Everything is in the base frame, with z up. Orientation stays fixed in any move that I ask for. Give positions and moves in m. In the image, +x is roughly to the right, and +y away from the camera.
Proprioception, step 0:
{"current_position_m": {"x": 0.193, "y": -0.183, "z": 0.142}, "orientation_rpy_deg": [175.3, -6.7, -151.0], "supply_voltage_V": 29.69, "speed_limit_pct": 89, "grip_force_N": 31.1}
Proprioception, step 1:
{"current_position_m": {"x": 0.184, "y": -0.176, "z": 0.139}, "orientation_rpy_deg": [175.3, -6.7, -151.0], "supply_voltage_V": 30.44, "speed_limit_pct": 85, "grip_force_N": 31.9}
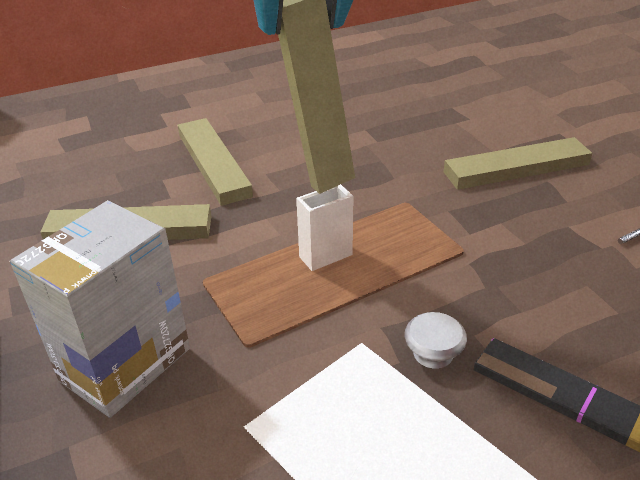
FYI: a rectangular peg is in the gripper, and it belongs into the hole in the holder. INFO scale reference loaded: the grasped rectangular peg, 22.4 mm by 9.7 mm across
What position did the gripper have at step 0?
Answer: {"x": 0.193, "y": -0.183, "z": 0.142}

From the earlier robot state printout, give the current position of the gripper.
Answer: {"x": 0.184, "y": -0.176, "z": 0.139}

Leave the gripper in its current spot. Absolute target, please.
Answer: {"x": 0.184, "y": -0.176, "z": 0.139}

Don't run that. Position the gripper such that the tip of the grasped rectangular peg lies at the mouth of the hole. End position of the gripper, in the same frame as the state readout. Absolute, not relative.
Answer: {"x": 0.179, "y": -0.177, "z": 0.131}
